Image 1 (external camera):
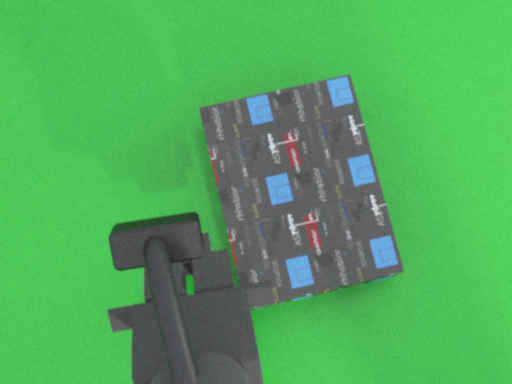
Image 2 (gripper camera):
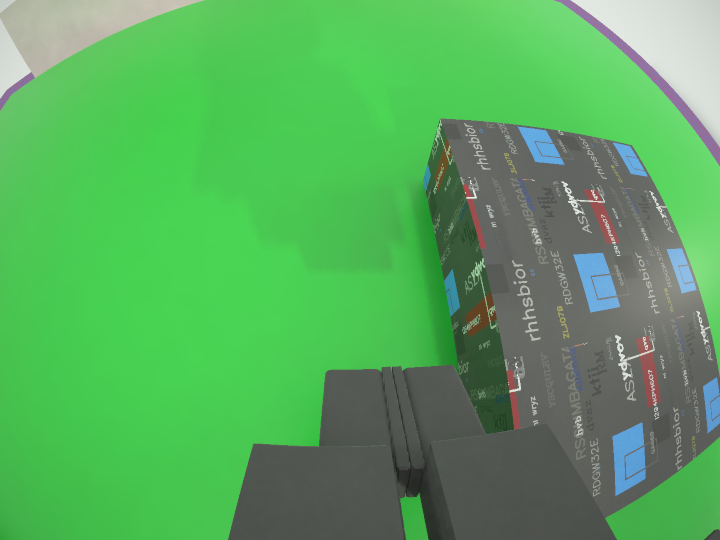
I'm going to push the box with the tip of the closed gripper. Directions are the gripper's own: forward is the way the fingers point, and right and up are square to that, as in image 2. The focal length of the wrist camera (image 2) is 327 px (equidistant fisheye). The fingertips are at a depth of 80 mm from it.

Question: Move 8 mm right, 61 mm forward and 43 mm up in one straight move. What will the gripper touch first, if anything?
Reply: The box

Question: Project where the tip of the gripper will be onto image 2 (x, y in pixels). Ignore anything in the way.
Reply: (395, 188)

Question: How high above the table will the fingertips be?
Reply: 16 mm
